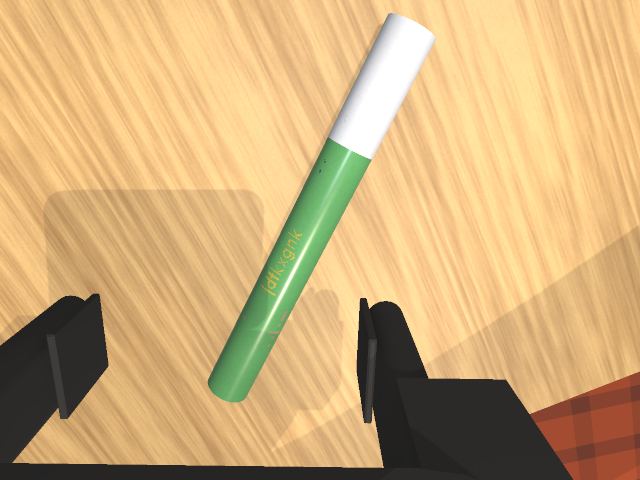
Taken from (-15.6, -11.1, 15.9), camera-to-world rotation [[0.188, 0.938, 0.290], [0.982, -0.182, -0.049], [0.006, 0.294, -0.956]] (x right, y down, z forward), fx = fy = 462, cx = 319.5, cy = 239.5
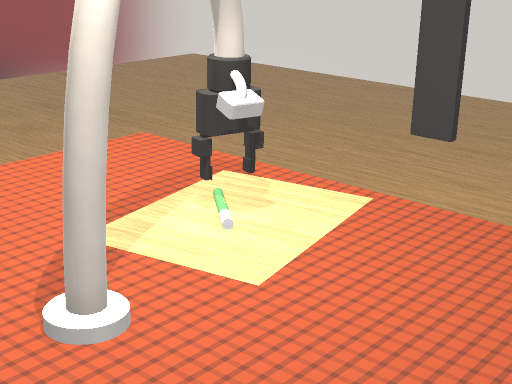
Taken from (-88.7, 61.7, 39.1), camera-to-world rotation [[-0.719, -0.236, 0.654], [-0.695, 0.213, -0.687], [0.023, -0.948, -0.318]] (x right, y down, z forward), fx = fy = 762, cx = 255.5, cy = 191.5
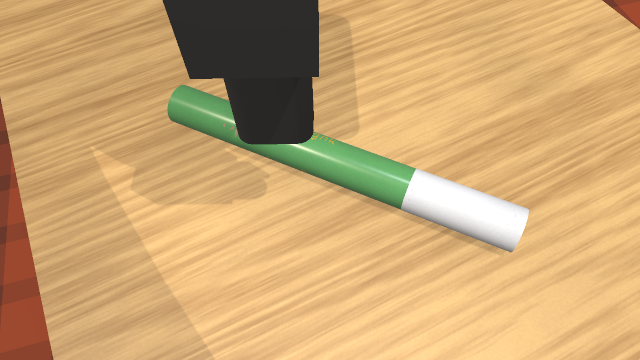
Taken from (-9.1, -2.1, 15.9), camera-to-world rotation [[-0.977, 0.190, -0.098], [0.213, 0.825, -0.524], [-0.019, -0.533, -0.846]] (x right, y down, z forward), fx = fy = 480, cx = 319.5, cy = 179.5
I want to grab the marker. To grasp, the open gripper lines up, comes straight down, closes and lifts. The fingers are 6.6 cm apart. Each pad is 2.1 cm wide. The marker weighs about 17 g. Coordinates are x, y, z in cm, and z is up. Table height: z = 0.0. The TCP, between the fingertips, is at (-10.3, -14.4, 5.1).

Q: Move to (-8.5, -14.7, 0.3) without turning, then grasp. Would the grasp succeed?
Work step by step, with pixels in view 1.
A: Open fingertips: (169, 312) and (347, 315)
Their height above the table: 0.3 cm
Way in: clear.
The fingers overlap it by 1.3 cm from their tips.
Width at the pads: 2.7 cm
Once gripped, the pads press on it head-on.
Weight: about 17 g
Center of mass: (309, 227), 3.9 cm horizontally from the middle of where it's gripped
The pads can hold that.
Answer: Yes

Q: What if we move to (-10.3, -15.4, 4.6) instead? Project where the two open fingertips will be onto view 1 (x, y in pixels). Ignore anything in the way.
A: (79, 327) and (321, 331)

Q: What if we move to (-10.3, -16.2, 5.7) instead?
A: (25, 353) and (288, 357)

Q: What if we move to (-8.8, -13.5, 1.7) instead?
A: (190, 317) and (384, 320)

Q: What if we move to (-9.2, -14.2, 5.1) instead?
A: (125, 365) and (371, 368)

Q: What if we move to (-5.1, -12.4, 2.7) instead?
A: (242, 419) and (434, 422)

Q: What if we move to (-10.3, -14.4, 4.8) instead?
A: (110, 324) and (356, 328)
